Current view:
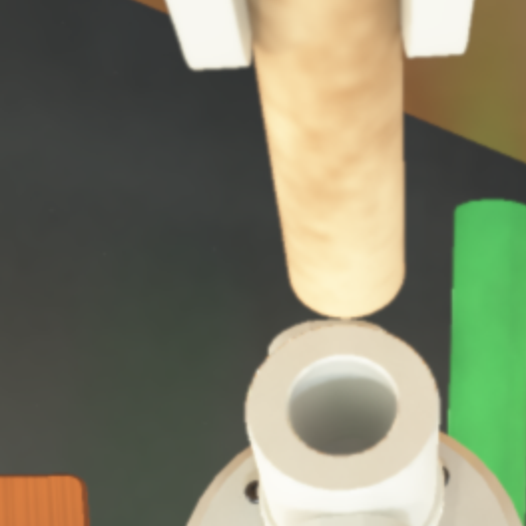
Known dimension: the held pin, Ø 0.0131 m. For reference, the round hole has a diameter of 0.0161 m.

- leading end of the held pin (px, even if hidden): (347, 274)
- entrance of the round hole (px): (342, 404)
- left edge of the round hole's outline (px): (287, 410)
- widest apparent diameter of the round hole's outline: 110 px
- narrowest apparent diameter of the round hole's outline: 96 px
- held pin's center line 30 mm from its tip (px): (331, 84)
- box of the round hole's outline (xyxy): [287, 357, 397, 454]
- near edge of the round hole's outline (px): (347, 454)
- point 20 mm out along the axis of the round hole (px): (334, 332)
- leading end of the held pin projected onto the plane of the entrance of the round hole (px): (360, 422)

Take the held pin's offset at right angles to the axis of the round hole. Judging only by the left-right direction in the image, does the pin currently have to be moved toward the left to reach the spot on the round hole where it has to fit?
Yes

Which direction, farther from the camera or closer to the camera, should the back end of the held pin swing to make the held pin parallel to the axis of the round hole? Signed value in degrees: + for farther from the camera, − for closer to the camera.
-1

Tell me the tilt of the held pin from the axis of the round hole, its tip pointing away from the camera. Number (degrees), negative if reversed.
-1

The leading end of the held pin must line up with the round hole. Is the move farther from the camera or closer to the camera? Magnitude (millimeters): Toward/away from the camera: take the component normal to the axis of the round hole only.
farther, 3.2 mm
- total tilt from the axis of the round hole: 1°
